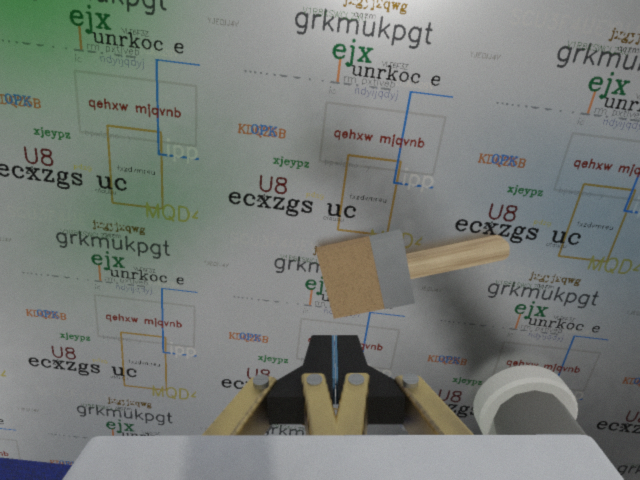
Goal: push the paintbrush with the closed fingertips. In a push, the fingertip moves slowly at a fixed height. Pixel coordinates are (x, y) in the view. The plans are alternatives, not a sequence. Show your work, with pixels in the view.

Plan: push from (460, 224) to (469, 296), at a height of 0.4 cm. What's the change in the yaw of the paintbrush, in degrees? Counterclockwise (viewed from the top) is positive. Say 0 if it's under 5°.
Center of mass: (393, 269)
Looking along the push, its line passes 5.9 cm left of the center of mass.
Pushing on the left turns it clockwise.
Answer: -36

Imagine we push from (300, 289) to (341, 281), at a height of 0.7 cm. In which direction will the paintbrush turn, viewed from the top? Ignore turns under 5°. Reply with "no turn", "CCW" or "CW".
Center of mass: (393, 269)
The line of the push goes through the center of mass.
That leaves almost no lever to turn it.
Answer: no turn

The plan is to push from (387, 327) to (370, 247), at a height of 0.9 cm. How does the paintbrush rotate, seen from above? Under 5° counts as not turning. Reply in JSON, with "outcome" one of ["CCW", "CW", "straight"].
Center of mass: (393, 269)
Looking along the push, its line passes 1.5 cm left of the center of mass.
Pushing on the left turns it clockwise.
Answer: {"outcome": "CW"}

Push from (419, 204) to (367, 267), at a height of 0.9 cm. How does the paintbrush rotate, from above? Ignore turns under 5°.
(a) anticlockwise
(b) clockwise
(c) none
Center of mass: (393, 269)
Looking along the push, its line passes 2.0 cm right of the center of mass.
Pushing on the right turns it counterclockwise.
Answer: a

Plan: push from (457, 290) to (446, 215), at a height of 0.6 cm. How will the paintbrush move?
Center of mass: (393, 269)
Looking along the push, its line passes 5.0 cm right of the center of mass.
Pushing on the right turns it counterclockwise.
Answer: It slides, and turns counterclockwise by about 35° (seen from above).

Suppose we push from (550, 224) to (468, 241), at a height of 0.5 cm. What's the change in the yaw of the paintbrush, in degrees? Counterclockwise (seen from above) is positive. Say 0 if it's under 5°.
Center of mass: (393, 269)
Looking along the push, its line passes 1.0 cm right of the center of mass.
The fingertip meets that side 45° from head-on, so it slides along it, and the force ends up near the center of mass.
Answer: 0

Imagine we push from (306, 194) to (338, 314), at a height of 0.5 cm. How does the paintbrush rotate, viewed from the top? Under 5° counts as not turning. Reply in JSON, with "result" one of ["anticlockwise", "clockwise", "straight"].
Center of mass: (393, 269)
Looking along the push, its line passes 5.6 cm right of the center of mass.
Pushing on the right turns it counterclockwise.
Answer: {"result": "anticlockwise"}

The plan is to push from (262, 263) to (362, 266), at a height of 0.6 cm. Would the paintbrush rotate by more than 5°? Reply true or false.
Center of mass: (393, 269)
Looking along the push, its line passes 0.1 cm left of the center of mass.
That leaves almost no lever to turn it.
Answer: false
